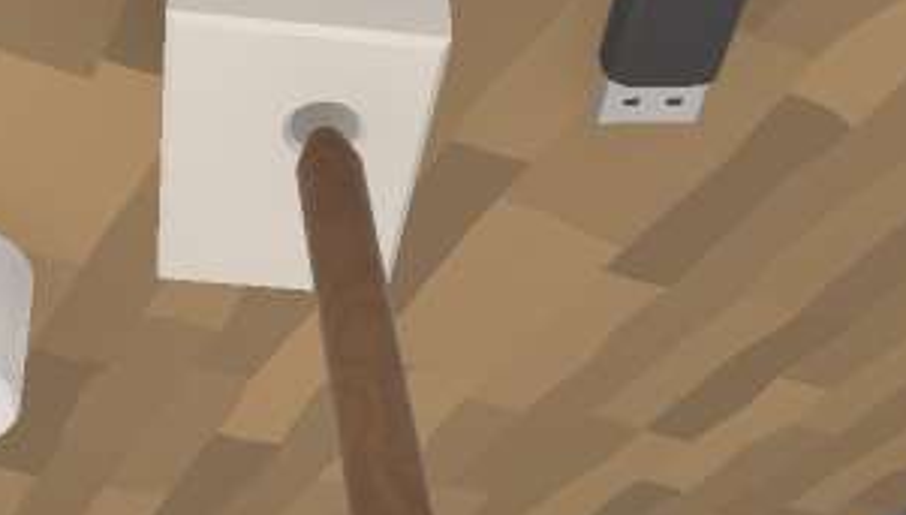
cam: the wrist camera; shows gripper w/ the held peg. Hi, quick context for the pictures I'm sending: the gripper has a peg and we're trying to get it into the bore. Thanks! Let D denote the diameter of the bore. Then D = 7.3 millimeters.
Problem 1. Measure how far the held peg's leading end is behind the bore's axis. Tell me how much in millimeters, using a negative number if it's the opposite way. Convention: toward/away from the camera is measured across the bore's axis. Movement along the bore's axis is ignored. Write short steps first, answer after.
Tip at (324, 139), bore at (325, 132)
Gap along the axis ≈ 2.3 mm
Pushed straight in, it lands at (324, 123)
Its miss has a component of 8.9 px toward the viewer
Scale that way ≈ 6.85 px/mm
Offset = 8.9 / 6.85 = 1.3 mm
Final answer: -1.3
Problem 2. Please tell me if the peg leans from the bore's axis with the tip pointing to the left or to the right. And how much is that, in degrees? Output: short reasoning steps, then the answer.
Tip at (324, 139)
30 mm back along its center line: (368, 385)
If it were straight, that would be at (320, 390)
The difference has a component of 47.3 px to the right
At about 11.63 px/mm, that's 47.3 / 11.63 = 4.1 mm
Its tail end leans asin(4.1 / 30) = 8° that way, so its tip points to the left
Final answer: 8° left
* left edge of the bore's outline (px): (289, 131)
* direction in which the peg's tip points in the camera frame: [-0.14, -0.74, 0.66]
